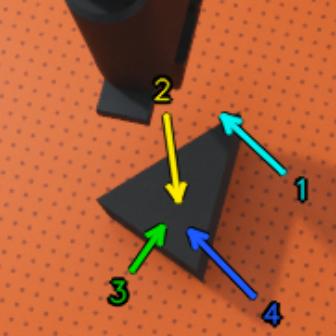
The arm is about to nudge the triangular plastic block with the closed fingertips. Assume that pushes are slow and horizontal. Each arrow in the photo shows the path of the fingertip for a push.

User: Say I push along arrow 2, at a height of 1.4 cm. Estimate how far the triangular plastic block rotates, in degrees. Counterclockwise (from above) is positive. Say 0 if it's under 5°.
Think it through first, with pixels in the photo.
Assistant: The push goes from [166, 115] to [178, 200].
In the photo, it goes mostly down.
The center of mass is at [181, 201].
The push's line passes through the center of mass.
Pushing down, through the center of mass, slides it with almost no turn.
Answer: 0
